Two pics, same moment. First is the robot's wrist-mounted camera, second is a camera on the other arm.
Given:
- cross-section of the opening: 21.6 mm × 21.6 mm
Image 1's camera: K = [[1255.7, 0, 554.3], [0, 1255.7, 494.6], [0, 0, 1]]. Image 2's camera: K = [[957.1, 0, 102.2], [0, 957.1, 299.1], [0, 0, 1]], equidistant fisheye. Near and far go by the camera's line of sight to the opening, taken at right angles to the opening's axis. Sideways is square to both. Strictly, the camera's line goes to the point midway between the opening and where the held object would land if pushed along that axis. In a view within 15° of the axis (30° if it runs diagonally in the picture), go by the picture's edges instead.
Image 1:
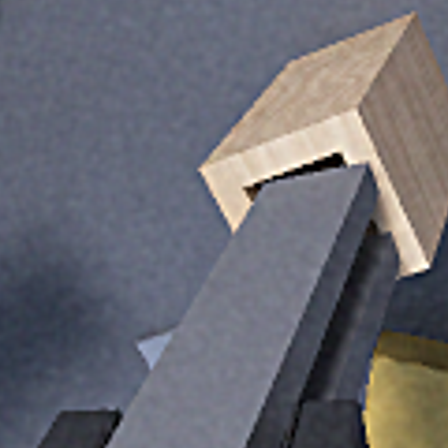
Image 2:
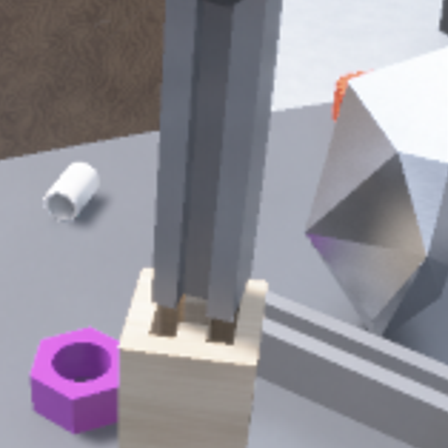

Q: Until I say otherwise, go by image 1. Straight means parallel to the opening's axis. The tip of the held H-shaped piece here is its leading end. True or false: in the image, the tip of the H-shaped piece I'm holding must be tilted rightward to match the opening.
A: True
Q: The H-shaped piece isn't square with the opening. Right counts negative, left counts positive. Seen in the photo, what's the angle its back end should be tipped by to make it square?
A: 2°
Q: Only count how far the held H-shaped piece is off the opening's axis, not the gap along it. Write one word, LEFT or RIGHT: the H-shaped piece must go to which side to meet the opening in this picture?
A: LEFT
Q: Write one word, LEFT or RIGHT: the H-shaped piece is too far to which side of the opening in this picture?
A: RIGHT
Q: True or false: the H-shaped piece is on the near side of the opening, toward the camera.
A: True
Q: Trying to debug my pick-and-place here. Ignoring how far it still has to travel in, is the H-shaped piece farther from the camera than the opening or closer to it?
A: Closer
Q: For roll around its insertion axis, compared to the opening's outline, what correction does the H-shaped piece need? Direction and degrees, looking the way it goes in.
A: Counterclockwise 9°
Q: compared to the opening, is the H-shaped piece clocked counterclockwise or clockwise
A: clockwise
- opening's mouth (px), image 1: [316, 219]
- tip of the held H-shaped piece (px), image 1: [334, 223]
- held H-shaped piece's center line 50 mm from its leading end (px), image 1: [279, 344]
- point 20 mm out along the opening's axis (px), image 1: [293, 259]
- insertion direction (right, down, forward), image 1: [0.06, -0.56, 0.83]
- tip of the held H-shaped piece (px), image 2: [202, 289]
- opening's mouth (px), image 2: [196, 313]
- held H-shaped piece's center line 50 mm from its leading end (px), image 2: [217, 116]
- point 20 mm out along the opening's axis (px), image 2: [200, 250]
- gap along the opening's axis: 4.6 mm
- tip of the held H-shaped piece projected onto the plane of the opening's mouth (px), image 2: [201, 302]
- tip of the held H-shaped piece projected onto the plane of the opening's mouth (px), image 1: [338, 214]
